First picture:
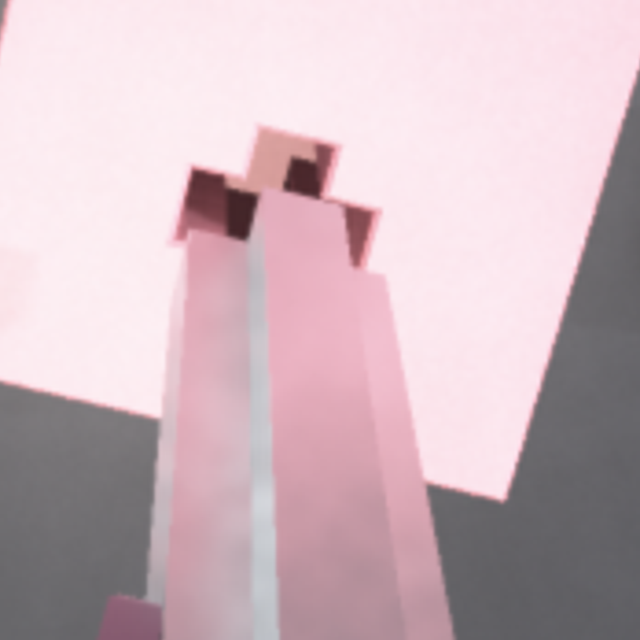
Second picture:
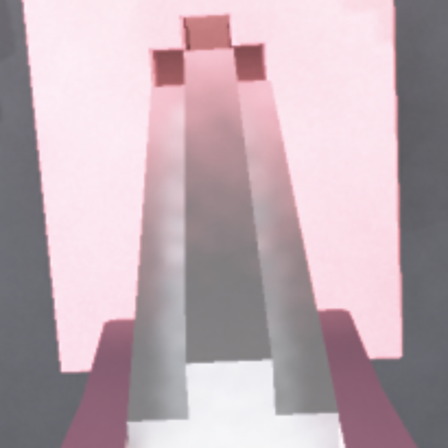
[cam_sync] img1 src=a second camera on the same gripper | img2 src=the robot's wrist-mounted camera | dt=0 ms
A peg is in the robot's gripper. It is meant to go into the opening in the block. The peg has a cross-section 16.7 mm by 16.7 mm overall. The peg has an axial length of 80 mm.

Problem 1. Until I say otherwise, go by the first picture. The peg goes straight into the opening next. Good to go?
Yes. It's lined up and straight, so push it straight in.
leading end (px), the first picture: [277, 289]
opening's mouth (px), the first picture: [273, 227]
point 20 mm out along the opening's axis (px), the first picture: [278, 308]
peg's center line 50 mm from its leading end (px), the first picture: [292, 584]
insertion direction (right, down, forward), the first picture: [0.04, -0.26, 0.96]
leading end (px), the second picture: [212, 106]
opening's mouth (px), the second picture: [210, 70]
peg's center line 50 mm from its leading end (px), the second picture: [223, 277]
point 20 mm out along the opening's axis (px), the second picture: [212, 117]
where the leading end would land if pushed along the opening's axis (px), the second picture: [210, 70]
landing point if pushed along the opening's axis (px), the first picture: [273, 227]
